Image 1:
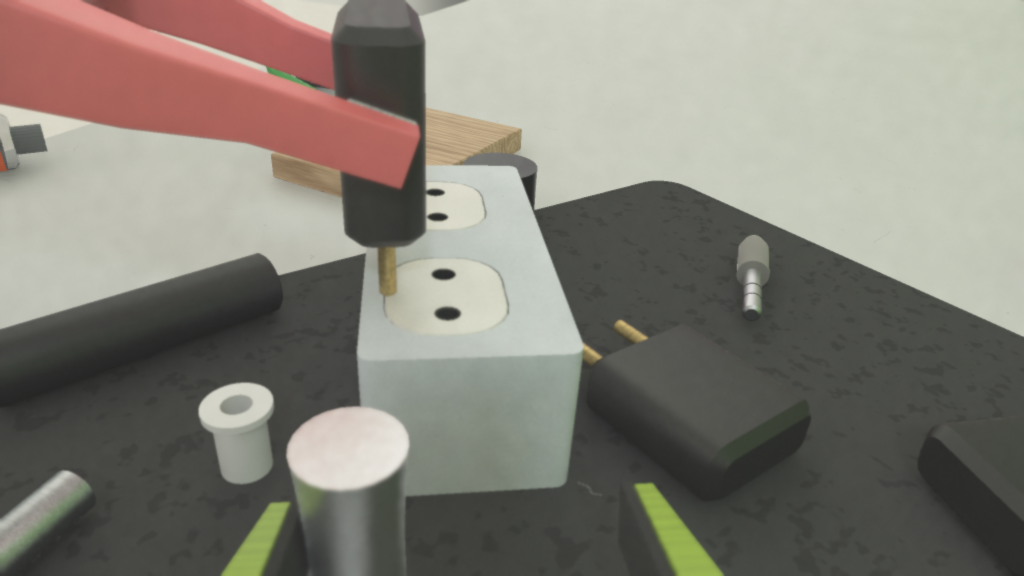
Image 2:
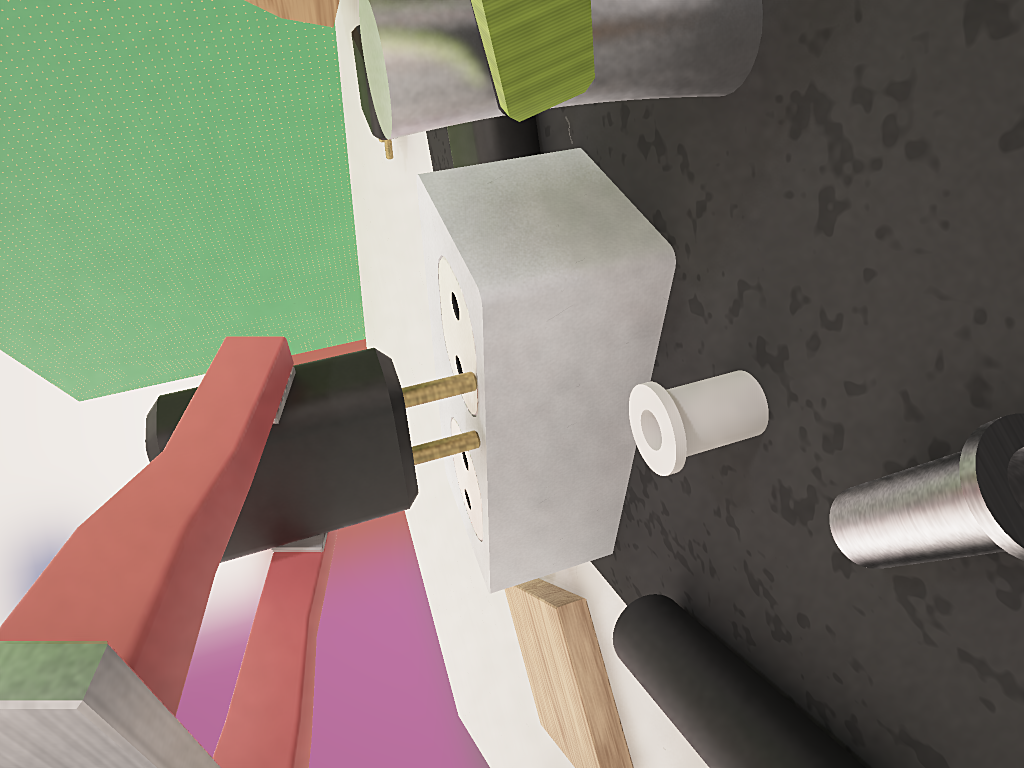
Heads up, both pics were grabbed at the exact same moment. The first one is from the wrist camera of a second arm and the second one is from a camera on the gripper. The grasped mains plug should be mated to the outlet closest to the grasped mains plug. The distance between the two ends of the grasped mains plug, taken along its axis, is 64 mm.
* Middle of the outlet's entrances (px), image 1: (445, 293)
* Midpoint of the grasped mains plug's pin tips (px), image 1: (387, 274)
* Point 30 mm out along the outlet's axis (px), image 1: (446, 180)
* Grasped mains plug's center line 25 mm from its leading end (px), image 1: (384, 183)
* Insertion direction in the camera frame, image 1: [-0.05, 0.86, 0.50]
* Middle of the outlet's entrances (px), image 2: (457, 338)
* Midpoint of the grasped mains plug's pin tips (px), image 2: (476, 410)
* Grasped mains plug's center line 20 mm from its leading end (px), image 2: (390, 432)
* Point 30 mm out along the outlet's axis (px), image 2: (327, 368)
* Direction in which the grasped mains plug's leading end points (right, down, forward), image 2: [0.94, -0.23, 0.24]
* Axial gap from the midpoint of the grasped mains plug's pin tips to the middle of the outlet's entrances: 0 mm
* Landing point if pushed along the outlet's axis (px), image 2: (477, 410)
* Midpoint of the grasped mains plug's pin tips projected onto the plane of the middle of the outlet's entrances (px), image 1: (387, 274)
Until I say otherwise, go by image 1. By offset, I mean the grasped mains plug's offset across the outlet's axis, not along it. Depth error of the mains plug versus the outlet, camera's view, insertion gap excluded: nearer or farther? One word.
farther
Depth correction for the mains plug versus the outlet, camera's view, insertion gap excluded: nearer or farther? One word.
nearer
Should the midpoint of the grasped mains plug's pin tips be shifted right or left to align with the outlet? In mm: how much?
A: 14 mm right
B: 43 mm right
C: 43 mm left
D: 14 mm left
A
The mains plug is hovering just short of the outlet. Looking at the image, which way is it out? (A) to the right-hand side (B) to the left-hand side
B
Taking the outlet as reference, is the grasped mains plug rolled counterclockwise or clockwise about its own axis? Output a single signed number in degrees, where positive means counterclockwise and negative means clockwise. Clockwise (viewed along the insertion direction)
+2
